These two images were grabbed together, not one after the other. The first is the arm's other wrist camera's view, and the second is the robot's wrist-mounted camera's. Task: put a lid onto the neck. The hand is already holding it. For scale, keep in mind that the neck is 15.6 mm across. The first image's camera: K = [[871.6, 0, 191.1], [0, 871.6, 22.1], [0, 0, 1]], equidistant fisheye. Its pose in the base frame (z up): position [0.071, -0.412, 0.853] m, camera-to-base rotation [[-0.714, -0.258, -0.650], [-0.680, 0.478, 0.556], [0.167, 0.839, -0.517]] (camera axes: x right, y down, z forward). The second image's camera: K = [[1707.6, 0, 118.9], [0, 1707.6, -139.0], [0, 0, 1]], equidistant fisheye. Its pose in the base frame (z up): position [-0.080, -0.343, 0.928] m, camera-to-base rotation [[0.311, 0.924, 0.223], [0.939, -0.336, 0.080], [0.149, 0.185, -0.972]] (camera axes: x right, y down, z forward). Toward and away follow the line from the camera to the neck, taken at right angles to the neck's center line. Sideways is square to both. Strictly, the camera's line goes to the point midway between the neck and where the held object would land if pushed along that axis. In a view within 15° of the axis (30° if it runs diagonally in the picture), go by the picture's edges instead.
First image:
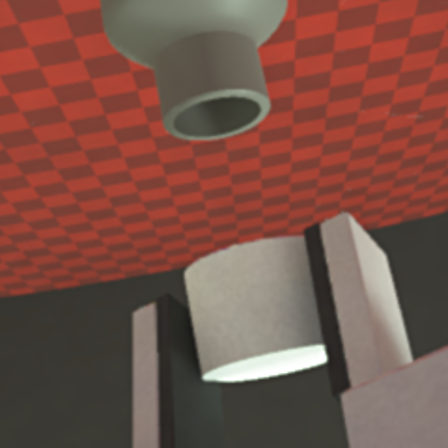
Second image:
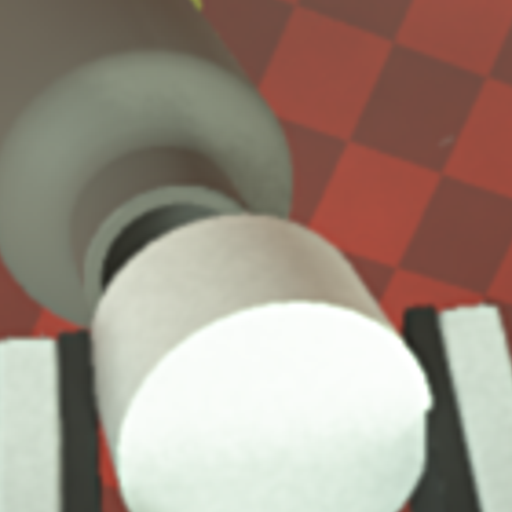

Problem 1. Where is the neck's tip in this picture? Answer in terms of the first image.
[217, 117]
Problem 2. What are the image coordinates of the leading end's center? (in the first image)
[257, 260]
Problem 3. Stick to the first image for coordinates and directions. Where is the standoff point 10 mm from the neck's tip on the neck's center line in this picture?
[230, 181]
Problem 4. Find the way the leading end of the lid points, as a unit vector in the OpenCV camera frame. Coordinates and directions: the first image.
[-0.17, -0.84, 0.52]
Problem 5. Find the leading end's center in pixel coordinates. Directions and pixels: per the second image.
[229, 344]
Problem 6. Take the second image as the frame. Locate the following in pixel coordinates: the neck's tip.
[177, 274]
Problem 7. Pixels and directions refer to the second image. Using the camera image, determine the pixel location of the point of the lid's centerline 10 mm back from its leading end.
[261, 411]
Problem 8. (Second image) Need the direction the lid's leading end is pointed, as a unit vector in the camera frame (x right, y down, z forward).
[-0.15, -0.18, 0.97]
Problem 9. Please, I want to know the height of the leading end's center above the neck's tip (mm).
20.9
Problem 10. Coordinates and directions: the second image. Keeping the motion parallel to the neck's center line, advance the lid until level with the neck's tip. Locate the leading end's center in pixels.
[176, 231]
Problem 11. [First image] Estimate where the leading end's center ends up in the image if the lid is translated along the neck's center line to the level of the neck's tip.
[229, 125]
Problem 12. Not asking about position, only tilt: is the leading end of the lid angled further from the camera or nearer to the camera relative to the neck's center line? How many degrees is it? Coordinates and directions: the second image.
0 degrees
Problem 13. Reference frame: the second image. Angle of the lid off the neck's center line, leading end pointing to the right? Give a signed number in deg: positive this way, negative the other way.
0
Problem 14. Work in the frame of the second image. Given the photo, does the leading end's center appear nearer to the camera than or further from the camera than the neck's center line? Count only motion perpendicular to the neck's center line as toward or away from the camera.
Nearer
